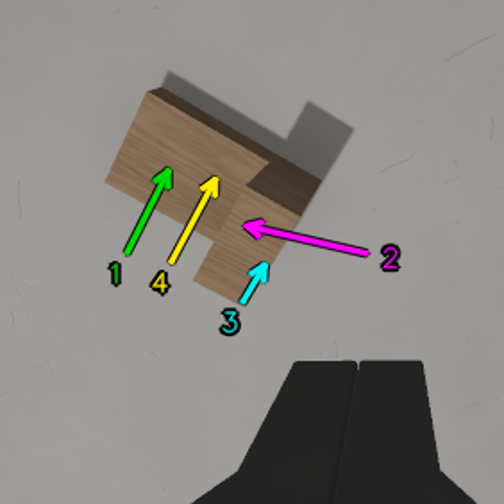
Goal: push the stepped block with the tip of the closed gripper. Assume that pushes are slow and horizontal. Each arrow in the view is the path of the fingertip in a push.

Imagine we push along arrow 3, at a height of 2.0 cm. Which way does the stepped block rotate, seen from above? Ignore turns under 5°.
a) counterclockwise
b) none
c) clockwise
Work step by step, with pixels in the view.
The push goes from (242, 301) to (264, 264).
In the view, it goes mostly up.
The center of mass is at (233, 201).
The push's line passes right of the center of mass.
Pushing up, right of the center of mass, turns it counterclockwise.
Answer: a
